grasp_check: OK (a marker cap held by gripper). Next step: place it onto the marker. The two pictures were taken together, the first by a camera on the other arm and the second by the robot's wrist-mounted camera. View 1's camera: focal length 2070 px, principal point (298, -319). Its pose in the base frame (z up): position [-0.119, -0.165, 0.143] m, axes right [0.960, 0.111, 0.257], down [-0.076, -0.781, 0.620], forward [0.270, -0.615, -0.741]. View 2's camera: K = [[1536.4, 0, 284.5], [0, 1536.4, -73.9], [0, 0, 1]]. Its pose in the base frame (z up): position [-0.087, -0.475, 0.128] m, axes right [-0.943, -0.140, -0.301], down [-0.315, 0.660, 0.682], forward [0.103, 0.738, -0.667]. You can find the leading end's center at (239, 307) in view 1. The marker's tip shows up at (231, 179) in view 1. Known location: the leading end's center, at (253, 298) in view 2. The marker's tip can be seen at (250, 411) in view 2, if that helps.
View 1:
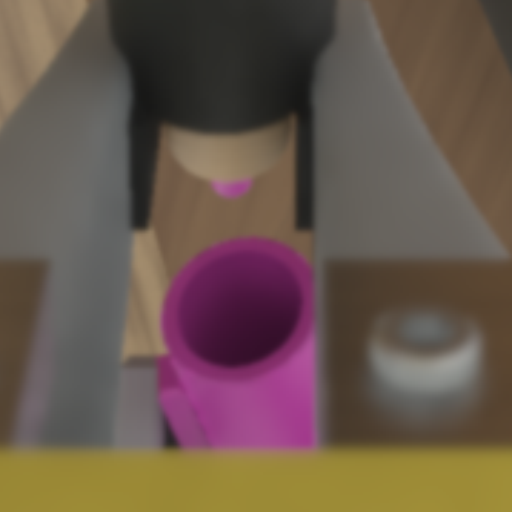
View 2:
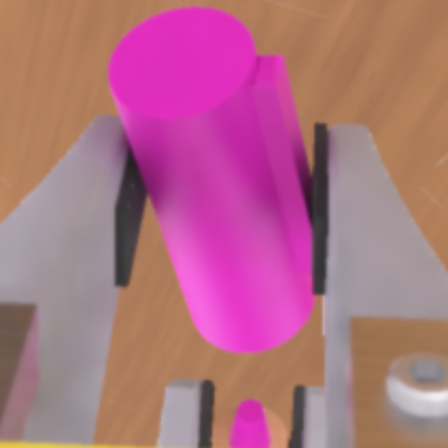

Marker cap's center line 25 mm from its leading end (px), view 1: (294, 444)

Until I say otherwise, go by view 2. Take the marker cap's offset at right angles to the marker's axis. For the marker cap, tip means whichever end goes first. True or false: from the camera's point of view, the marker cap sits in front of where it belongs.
False

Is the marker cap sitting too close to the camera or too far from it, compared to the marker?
Too far
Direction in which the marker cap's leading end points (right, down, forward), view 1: [-0.19, -0.72, -0.67]
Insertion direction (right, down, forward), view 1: [-0.01, -0.73, -0.69]
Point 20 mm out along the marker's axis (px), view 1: (238, 311)

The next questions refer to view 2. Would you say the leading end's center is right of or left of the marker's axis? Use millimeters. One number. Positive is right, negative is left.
0.0

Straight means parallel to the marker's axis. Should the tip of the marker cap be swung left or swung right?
It should be swung left.
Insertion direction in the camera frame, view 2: [-0.03, 0.73, 0.68]

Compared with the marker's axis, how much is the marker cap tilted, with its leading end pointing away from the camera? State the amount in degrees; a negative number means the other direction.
0
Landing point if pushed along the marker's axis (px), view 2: (251, 399)
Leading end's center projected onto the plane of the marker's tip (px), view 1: (232, 163)
